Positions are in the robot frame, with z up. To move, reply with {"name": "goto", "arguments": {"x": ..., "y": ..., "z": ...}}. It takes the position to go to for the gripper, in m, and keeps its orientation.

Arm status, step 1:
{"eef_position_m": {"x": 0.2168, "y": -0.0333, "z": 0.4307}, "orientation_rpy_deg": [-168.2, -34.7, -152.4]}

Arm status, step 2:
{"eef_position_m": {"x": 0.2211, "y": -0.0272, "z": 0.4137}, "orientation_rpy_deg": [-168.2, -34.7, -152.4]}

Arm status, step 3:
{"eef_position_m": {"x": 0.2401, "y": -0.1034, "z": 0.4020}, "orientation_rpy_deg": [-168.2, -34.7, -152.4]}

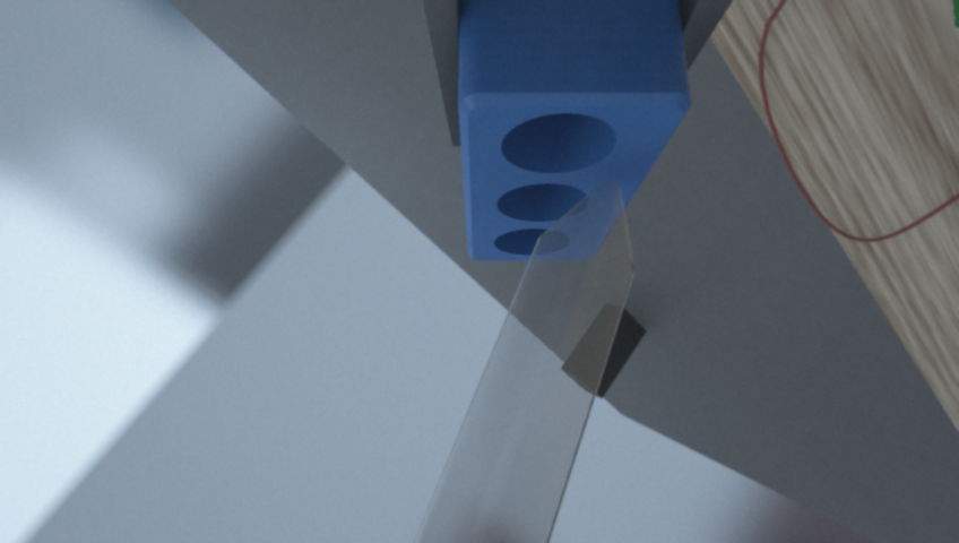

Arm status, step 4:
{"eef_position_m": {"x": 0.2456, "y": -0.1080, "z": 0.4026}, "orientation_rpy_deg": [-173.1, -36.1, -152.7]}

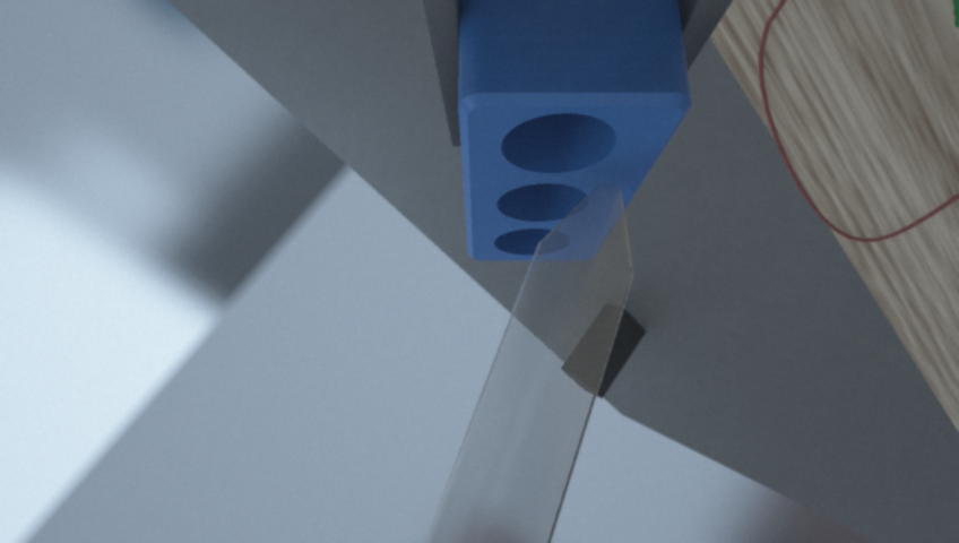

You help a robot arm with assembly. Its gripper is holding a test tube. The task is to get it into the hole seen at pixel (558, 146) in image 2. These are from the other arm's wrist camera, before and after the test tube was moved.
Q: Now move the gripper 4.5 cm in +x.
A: {"name": "goto", "arguments": {"x": 0.2906, "y": -0.1080, "z": 0.4026}}
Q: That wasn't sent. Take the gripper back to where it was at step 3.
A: {"name": "goto", "arguments": {"x": 0.2401, "y": -0.1034, "z": 0.4020}}
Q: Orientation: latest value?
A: [-173.1, -36.1, -152.7]
